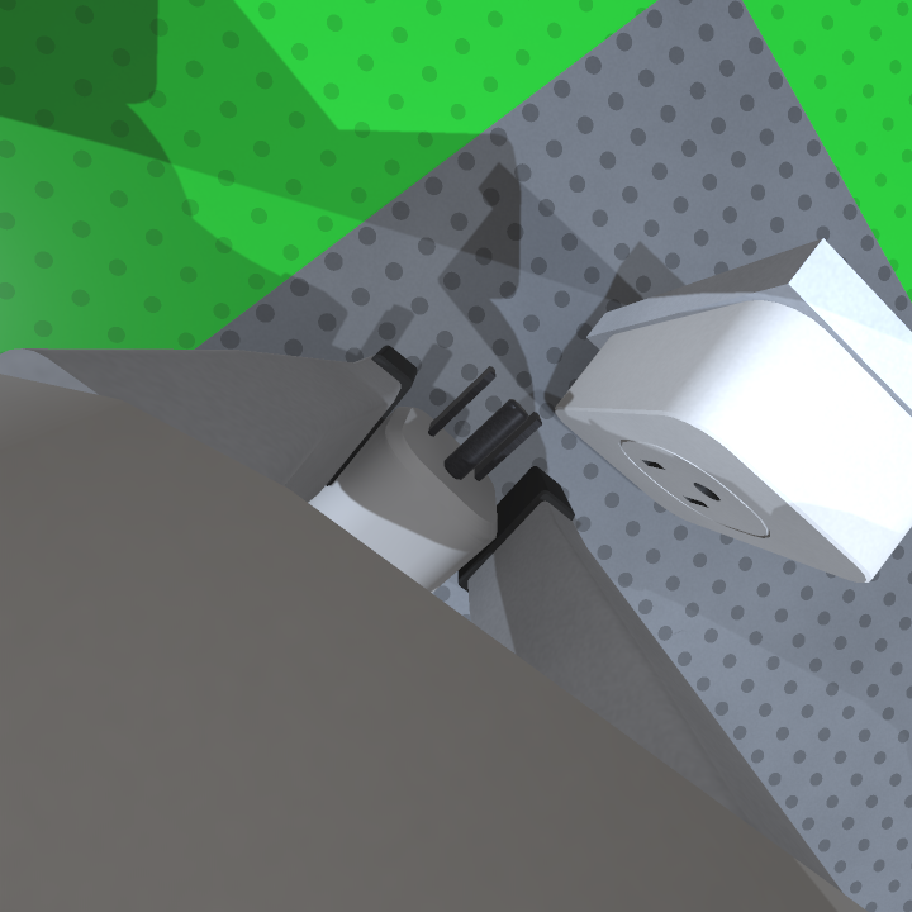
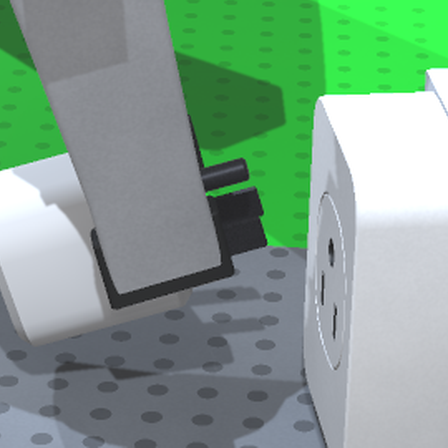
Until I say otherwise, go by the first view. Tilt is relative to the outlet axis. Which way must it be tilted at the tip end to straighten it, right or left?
left
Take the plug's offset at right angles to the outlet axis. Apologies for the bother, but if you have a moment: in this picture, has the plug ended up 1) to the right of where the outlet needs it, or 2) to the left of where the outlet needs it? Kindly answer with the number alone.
2
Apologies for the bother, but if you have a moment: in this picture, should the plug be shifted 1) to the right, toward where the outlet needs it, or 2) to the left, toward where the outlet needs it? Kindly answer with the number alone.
1
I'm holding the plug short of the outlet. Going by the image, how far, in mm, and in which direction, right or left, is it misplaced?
34.9 mm, left
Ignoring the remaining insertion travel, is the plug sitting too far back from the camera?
No.
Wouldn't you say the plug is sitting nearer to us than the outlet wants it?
Yes
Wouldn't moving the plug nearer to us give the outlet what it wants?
No
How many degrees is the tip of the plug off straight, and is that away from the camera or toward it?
14.2°, toward the camera
